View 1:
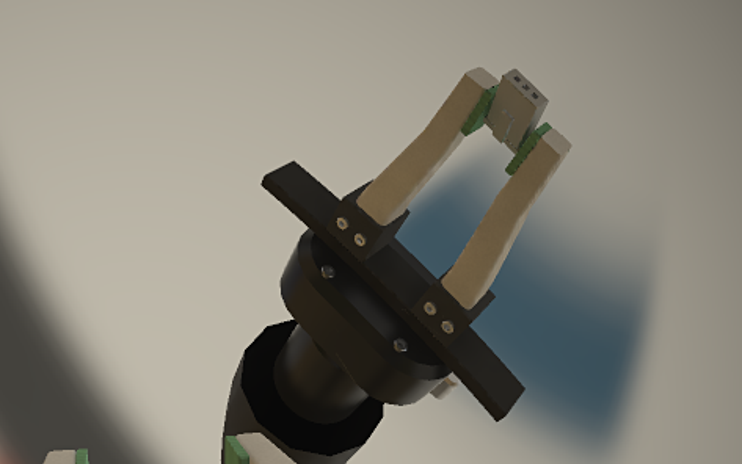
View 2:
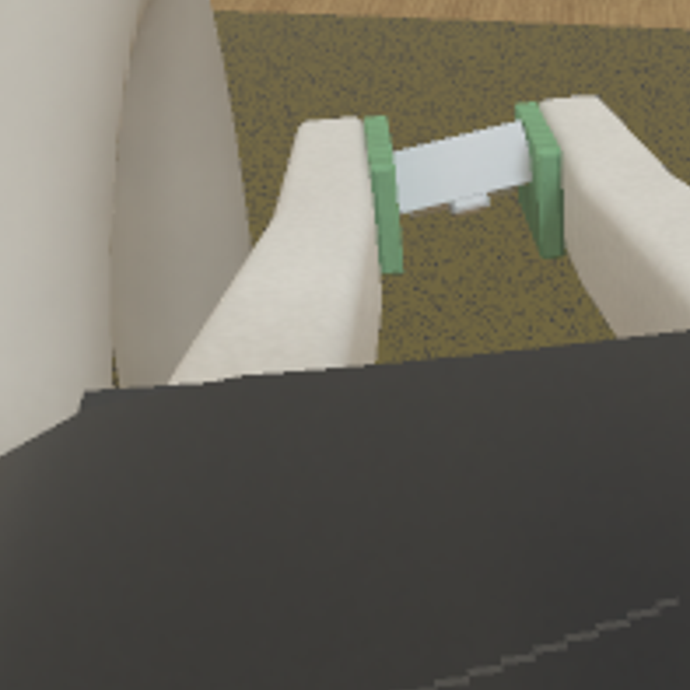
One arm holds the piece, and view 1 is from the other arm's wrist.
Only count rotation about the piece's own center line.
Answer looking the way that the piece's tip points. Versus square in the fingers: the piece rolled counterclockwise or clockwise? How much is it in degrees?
counterclockwise, 9°
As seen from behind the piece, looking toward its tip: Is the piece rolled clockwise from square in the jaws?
no
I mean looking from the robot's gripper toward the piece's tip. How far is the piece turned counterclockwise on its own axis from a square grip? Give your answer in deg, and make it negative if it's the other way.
9
